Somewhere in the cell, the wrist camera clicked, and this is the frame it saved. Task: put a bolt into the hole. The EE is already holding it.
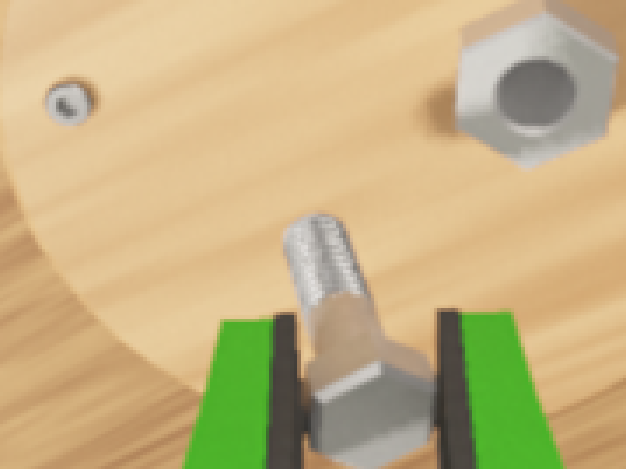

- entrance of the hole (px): (535, 95)
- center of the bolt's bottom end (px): (315, 239)
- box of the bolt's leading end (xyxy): [282, 211, 347, 267]
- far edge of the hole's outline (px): (533, 130)
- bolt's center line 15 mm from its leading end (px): (349, 344)
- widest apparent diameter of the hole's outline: 79 px
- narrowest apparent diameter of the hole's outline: 69 px
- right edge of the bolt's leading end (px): (348, 235)
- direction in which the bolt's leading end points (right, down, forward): [-0.18, -0.56, 0.81]
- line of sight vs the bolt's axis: 35°
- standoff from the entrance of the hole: 10.1 mm
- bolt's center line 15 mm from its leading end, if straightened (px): (301, 342)
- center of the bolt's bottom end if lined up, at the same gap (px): (541, 152)
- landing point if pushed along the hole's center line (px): (322, 180)
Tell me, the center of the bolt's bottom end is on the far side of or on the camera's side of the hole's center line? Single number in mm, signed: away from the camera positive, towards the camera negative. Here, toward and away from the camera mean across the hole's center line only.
8.9
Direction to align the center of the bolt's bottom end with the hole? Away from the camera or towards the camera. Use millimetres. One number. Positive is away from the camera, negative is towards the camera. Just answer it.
-8.9
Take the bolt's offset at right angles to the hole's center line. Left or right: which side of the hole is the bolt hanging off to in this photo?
left
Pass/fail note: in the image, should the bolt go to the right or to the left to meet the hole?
To the right
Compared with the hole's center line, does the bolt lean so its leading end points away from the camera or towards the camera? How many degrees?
2° towards
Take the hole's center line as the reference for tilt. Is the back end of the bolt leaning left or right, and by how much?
Right, 14°
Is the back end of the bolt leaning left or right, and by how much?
Right, 14°
